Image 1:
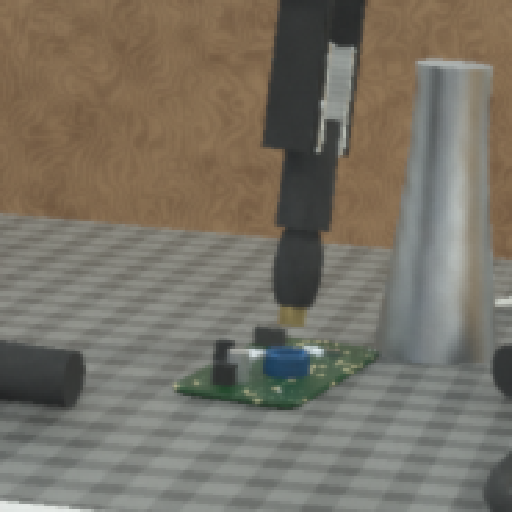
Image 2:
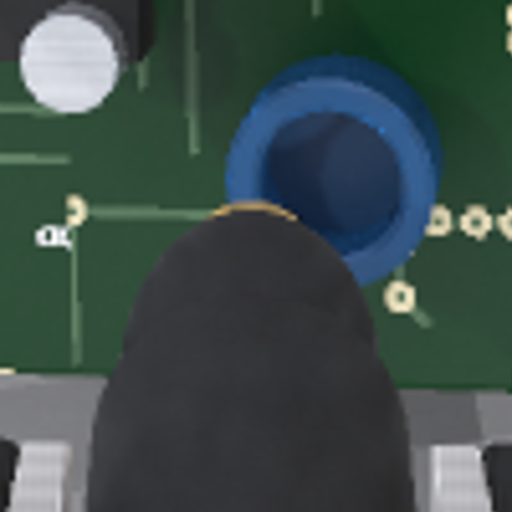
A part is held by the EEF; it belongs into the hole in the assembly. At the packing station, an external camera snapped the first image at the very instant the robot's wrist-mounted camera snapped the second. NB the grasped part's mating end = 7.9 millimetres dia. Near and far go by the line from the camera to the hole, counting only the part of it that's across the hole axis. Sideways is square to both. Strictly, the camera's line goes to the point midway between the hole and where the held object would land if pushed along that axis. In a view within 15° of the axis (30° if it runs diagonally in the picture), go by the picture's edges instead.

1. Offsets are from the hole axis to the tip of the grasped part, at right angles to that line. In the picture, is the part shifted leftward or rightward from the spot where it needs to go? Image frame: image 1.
It's shifted rightward.

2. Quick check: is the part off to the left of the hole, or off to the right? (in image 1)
It's off to the right.

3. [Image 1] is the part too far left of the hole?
no

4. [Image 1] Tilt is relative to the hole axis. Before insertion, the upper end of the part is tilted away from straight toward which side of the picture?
Right

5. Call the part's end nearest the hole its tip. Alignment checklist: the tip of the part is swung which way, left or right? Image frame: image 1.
left

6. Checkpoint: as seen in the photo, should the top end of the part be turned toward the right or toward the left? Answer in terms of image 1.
left

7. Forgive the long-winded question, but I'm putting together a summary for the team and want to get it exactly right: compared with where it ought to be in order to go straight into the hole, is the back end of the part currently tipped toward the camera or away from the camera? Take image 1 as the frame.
Away

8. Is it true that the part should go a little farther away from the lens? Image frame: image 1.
Yes

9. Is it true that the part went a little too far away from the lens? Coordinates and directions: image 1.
No

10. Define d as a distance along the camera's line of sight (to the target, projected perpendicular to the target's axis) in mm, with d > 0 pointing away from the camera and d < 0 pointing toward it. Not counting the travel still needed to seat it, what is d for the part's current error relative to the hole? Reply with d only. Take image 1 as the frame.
-4
